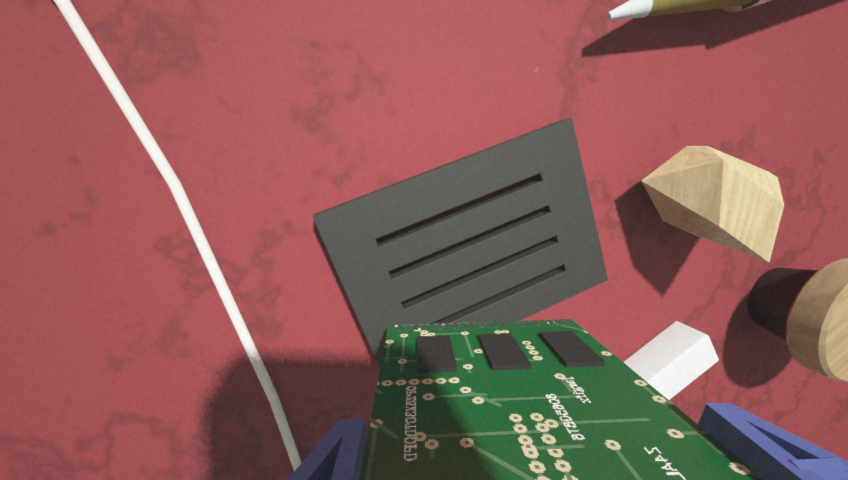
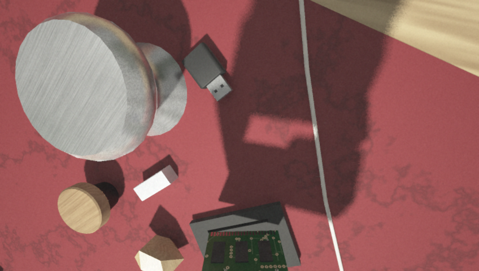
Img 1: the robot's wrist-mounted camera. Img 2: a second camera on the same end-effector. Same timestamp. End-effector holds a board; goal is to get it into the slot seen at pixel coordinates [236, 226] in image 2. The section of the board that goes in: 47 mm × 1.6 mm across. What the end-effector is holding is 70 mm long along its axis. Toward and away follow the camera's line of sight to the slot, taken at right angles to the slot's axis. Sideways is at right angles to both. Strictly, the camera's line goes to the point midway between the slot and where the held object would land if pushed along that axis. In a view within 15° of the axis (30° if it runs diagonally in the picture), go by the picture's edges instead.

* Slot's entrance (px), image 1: (492, 300)
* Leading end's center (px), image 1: (480, 324)
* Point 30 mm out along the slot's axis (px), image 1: (552, 353)
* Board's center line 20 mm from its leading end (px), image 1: (498, 362)
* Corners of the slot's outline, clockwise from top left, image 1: (412, 332), (564, 264), (565, 271), (415, 338)
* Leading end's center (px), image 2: (243, 231)
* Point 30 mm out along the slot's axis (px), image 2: (225, 258)
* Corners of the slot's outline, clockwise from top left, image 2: (207, 230), (267, 218), (268, 221), (208, 233)
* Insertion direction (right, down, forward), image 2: [0.20, -0.22, 0.96]
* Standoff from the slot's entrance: 8 mm
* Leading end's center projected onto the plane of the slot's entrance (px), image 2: (245, 224)
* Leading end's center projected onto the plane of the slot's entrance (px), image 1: (469, 312)
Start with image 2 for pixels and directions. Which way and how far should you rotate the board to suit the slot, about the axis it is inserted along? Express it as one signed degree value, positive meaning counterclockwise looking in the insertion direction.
+19°
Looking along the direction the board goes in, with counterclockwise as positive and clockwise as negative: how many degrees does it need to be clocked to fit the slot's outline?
19°
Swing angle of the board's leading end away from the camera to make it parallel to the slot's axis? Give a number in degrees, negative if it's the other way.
0
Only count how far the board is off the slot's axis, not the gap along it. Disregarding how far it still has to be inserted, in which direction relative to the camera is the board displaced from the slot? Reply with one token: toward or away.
toward
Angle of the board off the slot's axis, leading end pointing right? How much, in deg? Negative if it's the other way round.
-12
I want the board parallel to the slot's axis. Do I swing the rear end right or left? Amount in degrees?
12° left
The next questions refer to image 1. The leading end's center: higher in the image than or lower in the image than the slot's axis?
Lower
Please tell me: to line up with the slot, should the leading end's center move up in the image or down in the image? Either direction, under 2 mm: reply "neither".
Up
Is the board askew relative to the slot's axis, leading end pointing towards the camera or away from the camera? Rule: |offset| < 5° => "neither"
Away
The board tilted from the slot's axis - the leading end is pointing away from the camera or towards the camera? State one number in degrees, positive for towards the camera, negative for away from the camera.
-10
